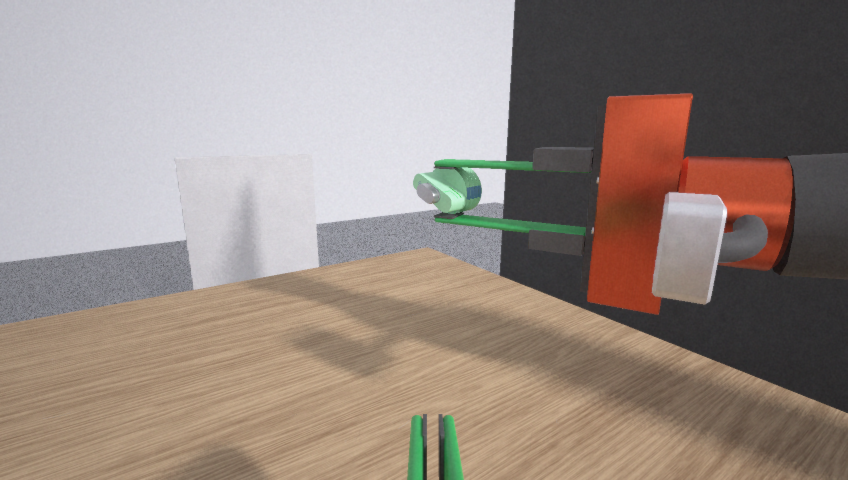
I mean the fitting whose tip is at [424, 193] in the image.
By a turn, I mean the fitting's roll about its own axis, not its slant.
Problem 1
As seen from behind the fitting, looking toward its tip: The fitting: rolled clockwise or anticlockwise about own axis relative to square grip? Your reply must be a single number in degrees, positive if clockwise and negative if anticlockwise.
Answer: -26.2

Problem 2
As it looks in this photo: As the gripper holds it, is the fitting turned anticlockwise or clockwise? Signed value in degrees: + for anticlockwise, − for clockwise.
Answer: -26.2

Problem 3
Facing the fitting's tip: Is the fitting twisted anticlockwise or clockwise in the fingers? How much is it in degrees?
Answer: clockwise, 26.2°

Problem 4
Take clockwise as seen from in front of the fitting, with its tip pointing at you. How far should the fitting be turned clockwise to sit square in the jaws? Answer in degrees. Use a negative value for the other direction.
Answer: -26.2
